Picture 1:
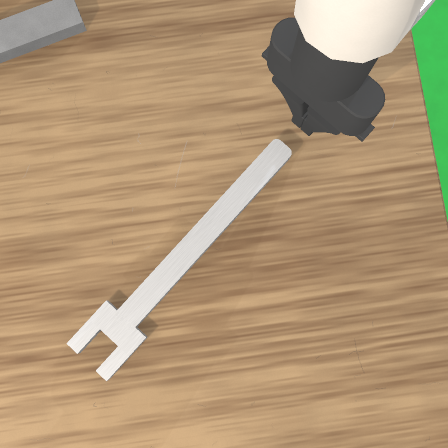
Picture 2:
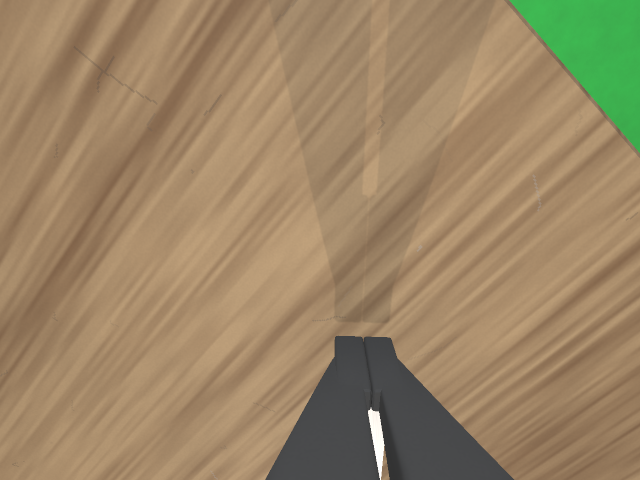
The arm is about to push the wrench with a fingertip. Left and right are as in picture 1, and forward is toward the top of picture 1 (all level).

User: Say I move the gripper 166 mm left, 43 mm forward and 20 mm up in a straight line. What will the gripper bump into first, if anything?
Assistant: Nothing
